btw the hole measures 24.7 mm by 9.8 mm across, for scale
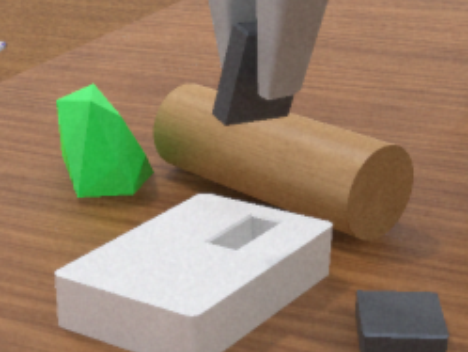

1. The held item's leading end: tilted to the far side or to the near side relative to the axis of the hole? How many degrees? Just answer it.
10° to the far side
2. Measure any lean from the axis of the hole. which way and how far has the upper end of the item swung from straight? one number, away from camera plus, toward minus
-10°
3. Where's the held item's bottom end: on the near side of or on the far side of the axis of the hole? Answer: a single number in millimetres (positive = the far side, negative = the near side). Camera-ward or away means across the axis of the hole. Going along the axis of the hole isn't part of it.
0.7
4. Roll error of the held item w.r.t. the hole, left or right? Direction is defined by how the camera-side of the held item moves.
Left
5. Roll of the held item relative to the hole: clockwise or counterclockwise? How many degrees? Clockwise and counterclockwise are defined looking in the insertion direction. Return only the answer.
22° clockwise
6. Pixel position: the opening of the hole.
x=244, y=231
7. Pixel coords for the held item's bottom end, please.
x=249, y=117
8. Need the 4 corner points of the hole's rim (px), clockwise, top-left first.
x=206, y=241, x=252, y=214, x=280, y=221, x=235, y=249
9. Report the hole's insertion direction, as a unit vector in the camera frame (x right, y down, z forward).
[0.03, 0.85, 0.52]
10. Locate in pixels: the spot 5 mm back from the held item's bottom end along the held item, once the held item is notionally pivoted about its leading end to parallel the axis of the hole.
x=250, y=98
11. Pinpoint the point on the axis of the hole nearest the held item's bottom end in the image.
x=248, y=117
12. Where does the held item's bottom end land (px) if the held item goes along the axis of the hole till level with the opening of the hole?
x=246, y=230
